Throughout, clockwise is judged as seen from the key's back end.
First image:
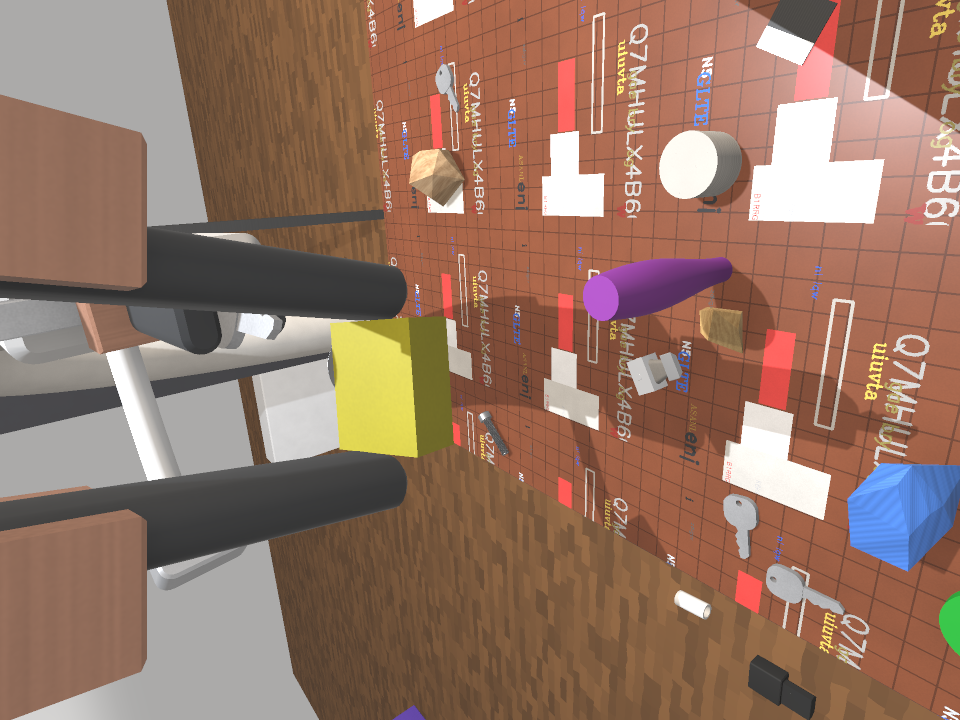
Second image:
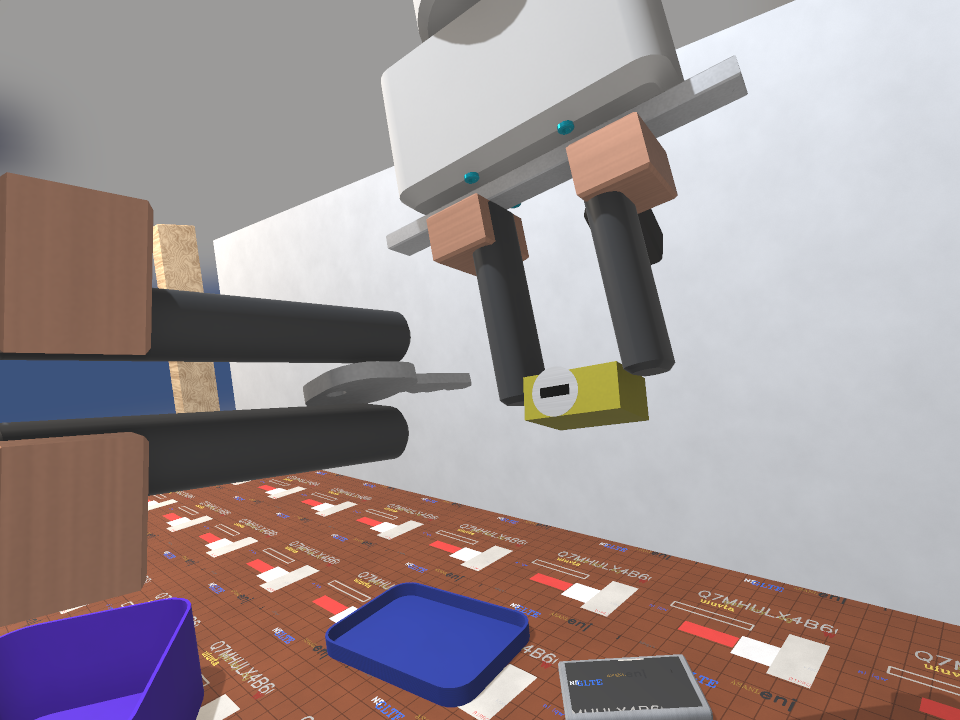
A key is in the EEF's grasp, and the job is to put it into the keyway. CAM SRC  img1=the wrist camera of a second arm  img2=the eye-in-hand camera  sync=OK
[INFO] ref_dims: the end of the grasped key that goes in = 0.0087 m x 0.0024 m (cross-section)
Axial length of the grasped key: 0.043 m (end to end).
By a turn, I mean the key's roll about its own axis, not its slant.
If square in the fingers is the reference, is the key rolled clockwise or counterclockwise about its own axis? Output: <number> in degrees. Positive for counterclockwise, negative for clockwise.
20
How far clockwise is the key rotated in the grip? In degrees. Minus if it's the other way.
-20
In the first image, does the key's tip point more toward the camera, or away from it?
toward
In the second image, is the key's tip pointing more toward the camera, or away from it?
away
